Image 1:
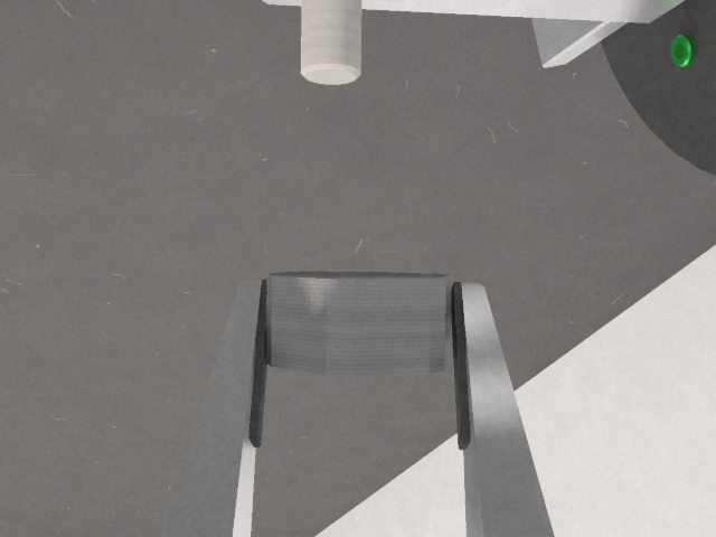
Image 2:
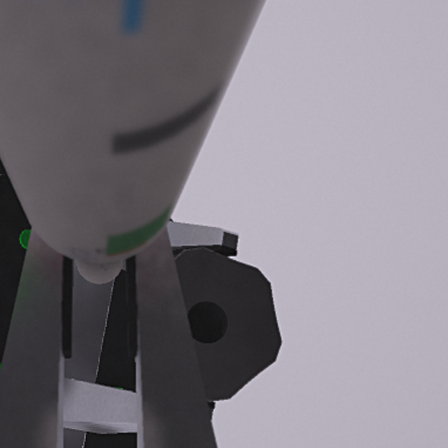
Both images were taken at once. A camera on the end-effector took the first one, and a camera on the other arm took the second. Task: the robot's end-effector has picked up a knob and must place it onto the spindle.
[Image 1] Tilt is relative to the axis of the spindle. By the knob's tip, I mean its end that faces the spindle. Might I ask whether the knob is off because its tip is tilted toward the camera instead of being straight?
Yes

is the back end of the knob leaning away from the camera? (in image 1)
yes

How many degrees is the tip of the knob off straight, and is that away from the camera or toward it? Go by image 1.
4°, toward the camera

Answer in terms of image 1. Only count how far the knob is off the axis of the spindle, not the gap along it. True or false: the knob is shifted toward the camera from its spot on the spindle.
False

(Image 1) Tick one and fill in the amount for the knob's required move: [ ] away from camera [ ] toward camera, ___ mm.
Toward camera, 21 mm

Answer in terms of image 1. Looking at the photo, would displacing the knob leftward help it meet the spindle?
Yes
